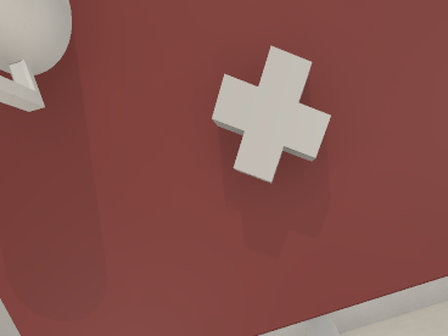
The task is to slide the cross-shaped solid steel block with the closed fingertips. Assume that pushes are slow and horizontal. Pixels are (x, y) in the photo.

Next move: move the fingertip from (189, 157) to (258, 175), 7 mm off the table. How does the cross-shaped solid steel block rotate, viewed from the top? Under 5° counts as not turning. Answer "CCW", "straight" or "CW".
CCW
